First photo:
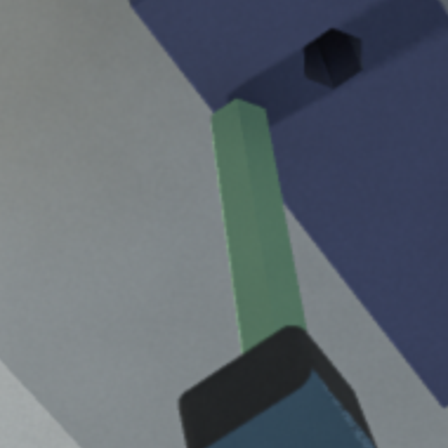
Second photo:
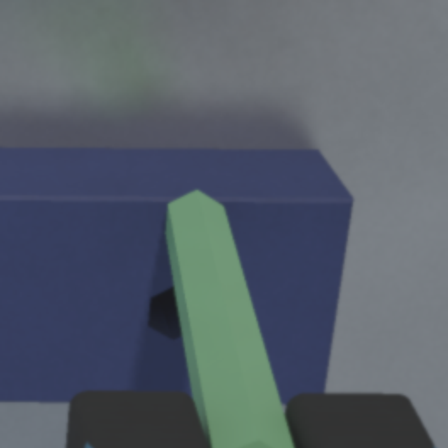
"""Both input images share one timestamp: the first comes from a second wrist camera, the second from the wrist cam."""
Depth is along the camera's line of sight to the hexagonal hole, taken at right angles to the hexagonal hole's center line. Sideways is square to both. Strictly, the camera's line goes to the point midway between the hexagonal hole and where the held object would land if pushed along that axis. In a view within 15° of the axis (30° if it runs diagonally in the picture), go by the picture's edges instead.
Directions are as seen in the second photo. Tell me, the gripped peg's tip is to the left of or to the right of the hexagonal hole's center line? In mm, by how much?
6 mm right
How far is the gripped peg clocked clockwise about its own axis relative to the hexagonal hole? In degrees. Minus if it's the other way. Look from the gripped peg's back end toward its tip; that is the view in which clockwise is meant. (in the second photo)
0.0
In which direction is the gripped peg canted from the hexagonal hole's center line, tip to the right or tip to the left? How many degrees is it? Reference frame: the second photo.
3.8 degrees right
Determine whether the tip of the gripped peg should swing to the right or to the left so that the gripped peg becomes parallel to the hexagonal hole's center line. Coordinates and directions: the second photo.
left
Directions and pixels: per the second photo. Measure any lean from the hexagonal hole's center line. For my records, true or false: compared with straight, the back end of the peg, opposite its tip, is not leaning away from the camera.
True
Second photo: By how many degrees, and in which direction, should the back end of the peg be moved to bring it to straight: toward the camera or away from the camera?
7.0°, away from the camera
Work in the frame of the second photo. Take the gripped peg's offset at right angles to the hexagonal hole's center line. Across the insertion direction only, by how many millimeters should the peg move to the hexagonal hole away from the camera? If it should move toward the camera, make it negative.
+12 mm
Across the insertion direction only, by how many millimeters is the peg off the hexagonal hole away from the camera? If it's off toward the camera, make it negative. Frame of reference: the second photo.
-12 mm
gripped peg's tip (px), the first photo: [238, 125]
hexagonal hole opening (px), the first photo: [333, 58]
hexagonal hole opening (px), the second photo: [176, 312]
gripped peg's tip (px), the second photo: [194, 219]
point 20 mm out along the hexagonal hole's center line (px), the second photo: [204, 387]
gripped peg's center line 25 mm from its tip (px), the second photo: [210, 289]
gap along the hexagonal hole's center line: 2 mm
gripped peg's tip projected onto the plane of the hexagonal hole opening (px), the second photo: [191, 213]
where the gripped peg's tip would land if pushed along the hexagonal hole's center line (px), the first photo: [236, 118]
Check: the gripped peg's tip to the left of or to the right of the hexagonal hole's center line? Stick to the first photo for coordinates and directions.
left
